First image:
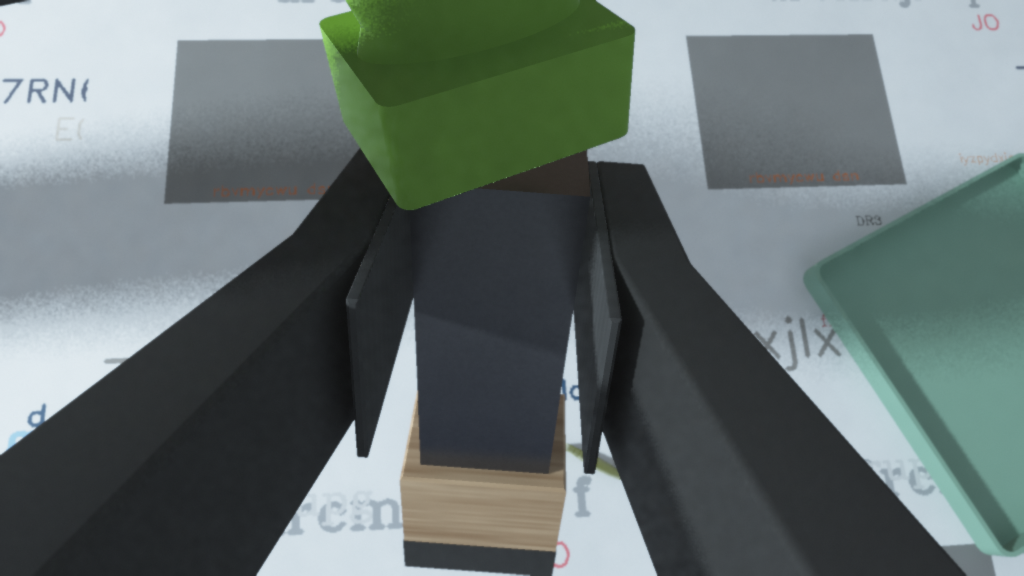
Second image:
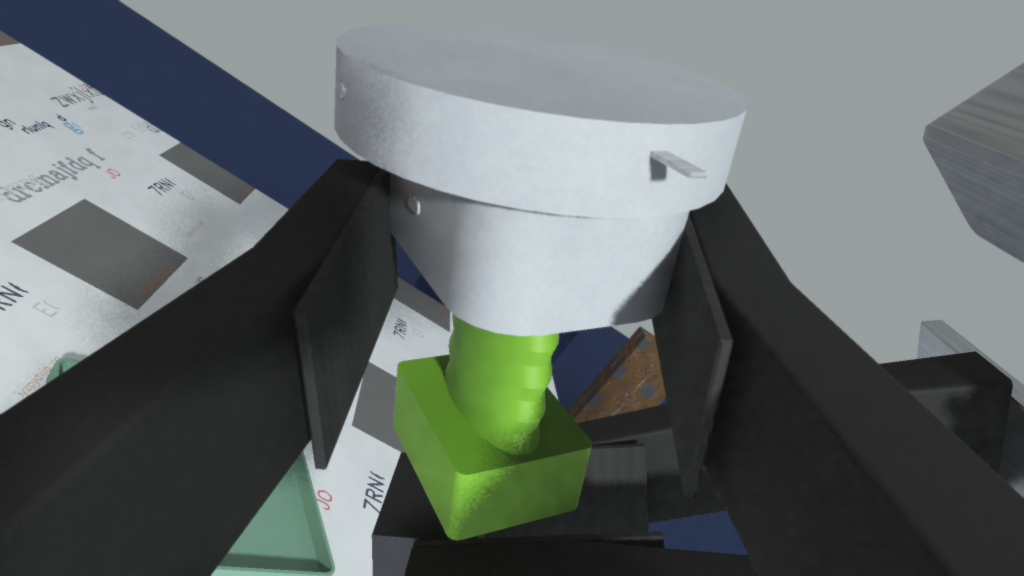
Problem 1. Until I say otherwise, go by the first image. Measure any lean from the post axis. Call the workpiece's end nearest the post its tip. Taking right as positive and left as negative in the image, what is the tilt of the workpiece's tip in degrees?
6°
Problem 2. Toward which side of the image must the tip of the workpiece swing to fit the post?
Left
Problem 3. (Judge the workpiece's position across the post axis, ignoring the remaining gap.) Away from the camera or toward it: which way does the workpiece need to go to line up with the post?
away
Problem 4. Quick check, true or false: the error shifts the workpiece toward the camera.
True
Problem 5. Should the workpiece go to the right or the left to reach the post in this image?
The right
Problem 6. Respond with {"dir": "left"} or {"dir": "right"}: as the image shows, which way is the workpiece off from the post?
{"dir": "left"}
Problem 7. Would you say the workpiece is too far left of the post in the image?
Yes
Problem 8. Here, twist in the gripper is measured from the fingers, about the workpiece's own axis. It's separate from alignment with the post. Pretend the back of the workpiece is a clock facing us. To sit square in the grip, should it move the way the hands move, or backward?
It should move the way the hands move, 29°.
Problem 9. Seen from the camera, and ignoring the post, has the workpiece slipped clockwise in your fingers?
No
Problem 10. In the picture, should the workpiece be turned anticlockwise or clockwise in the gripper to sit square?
clockwise
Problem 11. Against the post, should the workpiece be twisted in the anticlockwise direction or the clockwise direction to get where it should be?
clockwise
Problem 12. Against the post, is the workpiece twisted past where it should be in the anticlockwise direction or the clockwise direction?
anticlockwise
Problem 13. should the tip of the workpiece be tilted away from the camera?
no
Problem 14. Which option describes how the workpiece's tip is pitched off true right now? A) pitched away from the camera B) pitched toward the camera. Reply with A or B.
A
